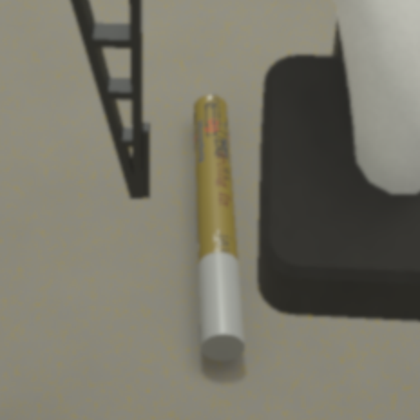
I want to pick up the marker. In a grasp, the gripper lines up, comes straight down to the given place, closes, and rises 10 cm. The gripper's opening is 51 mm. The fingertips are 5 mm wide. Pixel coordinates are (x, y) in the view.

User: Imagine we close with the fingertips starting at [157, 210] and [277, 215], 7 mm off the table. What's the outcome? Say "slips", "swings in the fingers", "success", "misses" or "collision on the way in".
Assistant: success
